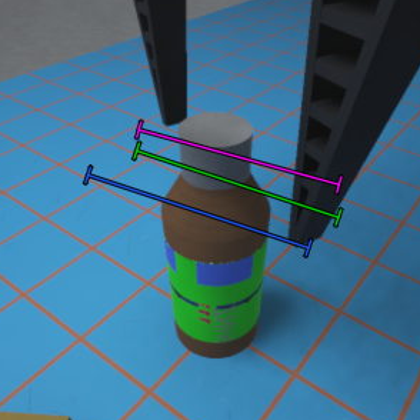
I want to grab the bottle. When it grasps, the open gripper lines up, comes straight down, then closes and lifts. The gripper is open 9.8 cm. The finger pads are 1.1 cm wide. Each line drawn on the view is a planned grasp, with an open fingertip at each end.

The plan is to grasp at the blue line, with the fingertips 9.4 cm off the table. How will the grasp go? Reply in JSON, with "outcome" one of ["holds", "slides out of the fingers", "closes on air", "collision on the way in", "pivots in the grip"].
{"outcome": "slides out of the fingers"}
